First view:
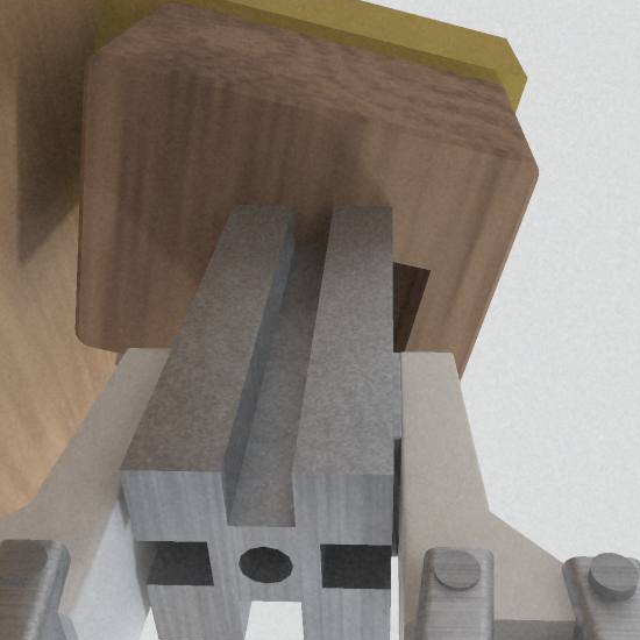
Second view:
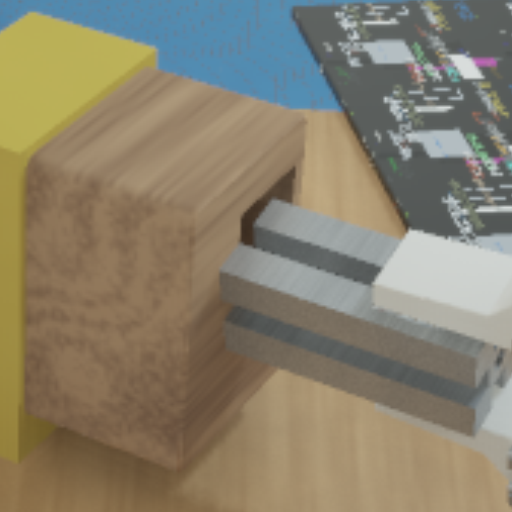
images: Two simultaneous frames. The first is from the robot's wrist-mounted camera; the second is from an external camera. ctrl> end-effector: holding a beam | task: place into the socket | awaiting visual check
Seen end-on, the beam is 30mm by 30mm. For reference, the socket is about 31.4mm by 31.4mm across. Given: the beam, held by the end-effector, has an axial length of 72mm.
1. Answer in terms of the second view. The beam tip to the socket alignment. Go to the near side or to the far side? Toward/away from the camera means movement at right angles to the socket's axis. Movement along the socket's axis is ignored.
far side
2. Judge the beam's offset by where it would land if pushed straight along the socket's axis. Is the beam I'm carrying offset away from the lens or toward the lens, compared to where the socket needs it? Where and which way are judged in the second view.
It's offset toward the lens.
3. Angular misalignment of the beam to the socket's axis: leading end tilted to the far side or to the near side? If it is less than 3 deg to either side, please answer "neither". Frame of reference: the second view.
neither
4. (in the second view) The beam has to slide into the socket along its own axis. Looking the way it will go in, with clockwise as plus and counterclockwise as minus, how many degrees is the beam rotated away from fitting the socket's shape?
-13°
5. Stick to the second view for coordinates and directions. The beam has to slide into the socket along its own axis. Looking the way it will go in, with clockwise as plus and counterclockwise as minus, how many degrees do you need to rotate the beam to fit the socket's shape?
+13°
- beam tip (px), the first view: (316, 275)
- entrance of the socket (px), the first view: (337, 317)
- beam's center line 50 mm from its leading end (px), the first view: (287, 442)
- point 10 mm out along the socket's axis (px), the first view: (333, 345)
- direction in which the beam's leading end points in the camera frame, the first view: [0.02, -0.53, 0.85]
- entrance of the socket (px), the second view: (265, 238)
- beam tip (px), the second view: (249, 274)
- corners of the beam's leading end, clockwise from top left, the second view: (273, 198), (278, 277), (226, 349), (218, 270)
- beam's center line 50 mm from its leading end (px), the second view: (420, 332)
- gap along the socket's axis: 0 mm
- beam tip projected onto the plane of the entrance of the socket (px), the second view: (248, 273)
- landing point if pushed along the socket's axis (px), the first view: (316, 274)
